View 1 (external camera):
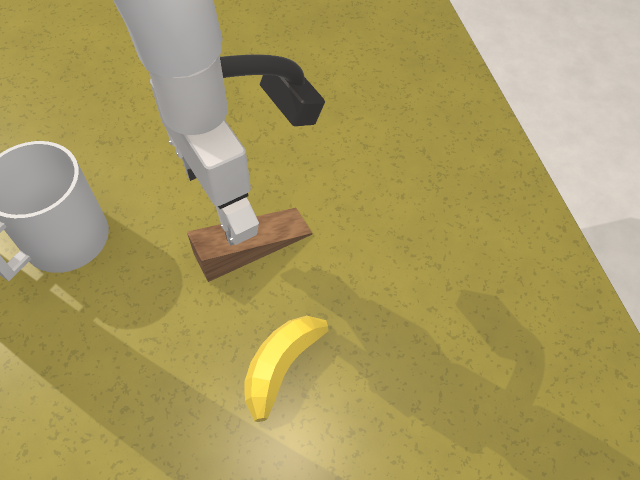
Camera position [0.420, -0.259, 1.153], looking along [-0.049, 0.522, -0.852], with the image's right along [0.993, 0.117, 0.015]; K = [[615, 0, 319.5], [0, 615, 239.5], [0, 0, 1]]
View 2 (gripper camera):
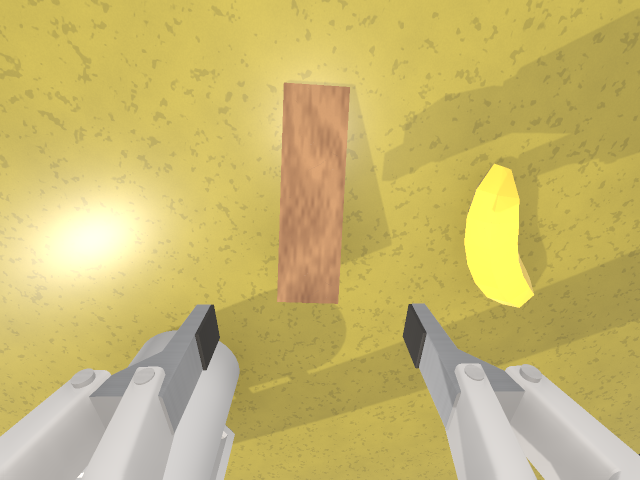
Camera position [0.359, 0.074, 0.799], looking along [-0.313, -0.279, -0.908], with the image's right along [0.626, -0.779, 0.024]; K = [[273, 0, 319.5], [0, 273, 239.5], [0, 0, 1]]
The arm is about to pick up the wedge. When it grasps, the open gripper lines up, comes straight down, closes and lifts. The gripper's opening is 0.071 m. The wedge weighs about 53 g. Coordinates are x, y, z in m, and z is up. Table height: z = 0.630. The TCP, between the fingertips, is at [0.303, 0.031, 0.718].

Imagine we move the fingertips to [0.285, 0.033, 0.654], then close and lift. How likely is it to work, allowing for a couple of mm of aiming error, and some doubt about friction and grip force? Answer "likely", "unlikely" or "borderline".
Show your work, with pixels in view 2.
Open fingertips: [232, 264] and [349, 264]
Their height above the table: 0.024 m
Way in: clear.
The fingers overlap it by 0.015 m from their tips.
Width at the pads: 0.037 m
Once gripped, the pads press on it about 5° from head-on.
Weight: about 53 g
Center of mass: [311, 221], 0.025 m horizontally from the middle of where it's gripped
The pads can hold that.
Answer: likely

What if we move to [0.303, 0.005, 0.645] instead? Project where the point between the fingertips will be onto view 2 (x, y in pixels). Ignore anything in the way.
[343, 262]

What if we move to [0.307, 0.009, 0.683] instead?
[349, 289]

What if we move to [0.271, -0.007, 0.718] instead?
[333, 404]

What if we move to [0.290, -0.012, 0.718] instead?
[369, 385]

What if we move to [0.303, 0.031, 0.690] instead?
[312, 280]

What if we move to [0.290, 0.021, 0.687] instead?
[312, 303]

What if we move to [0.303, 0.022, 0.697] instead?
[327, 299]

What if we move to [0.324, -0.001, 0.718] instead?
[411, 326]
